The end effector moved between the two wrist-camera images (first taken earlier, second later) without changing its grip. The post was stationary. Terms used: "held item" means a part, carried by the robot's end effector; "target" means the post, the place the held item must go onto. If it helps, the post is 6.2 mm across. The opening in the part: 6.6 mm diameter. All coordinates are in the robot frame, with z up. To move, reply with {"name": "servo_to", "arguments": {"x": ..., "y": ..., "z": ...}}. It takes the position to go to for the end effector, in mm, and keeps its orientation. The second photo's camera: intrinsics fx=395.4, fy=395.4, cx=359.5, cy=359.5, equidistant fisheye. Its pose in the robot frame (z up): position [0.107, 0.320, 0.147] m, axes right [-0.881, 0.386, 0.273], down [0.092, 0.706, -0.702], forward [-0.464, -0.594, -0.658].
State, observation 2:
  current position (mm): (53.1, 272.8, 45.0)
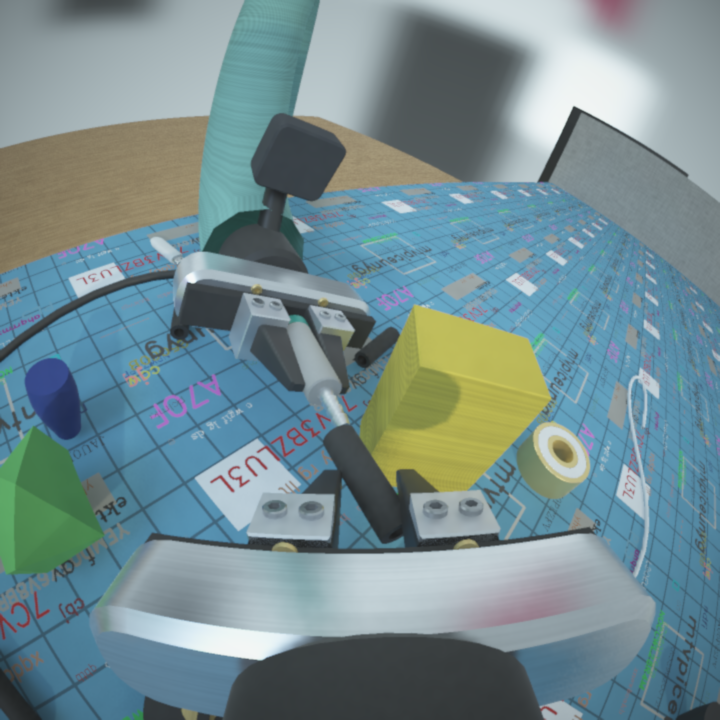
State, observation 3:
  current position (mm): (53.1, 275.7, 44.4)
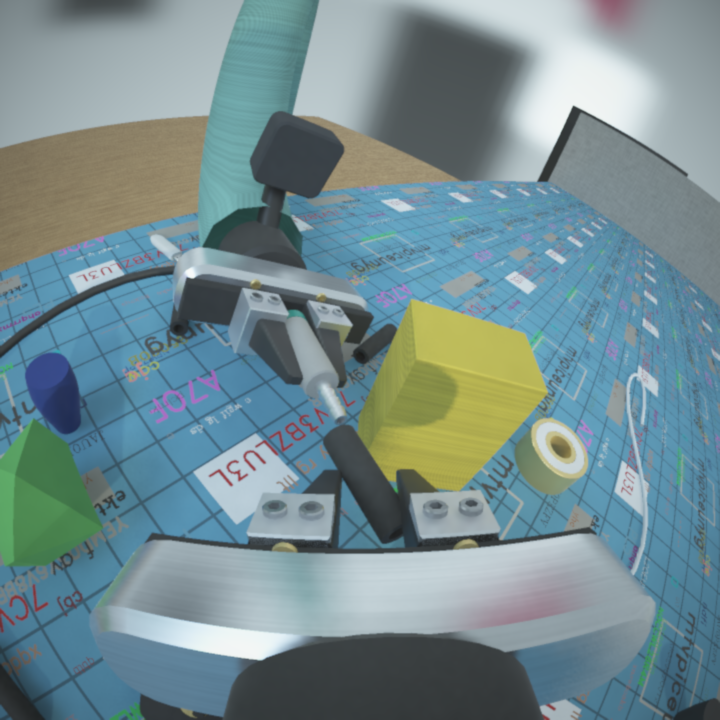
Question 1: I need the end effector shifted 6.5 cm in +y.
{"name": "servo_to", "arguments": {"x": 53.1, "y": 340.7, "z": 44.4}}
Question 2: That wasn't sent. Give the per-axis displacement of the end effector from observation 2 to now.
(0.0, 2.9, -0.6)
